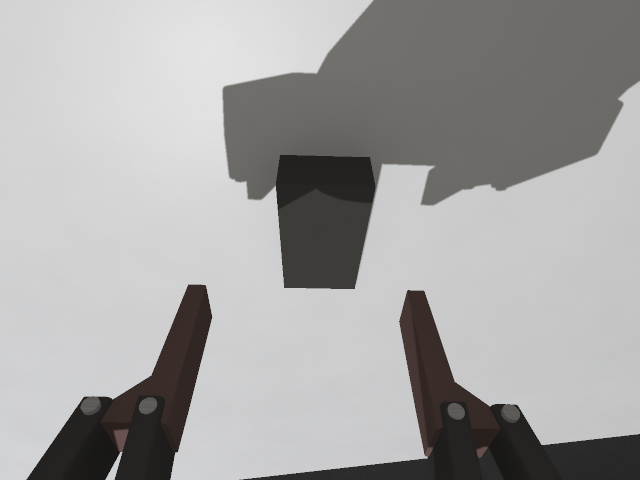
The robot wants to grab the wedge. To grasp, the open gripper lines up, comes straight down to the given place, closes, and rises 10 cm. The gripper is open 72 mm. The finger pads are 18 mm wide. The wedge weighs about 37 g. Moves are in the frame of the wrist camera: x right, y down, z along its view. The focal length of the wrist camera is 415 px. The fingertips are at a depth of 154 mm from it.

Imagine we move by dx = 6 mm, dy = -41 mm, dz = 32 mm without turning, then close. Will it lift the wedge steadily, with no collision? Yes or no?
Yes

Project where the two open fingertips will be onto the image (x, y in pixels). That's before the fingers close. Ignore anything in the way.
[242, 199] and [402, 205]

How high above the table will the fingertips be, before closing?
6 mm

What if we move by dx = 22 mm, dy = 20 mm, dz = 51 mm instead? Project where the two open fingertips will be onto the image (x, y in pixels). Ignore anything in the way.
[280, 326] and [426, 330]
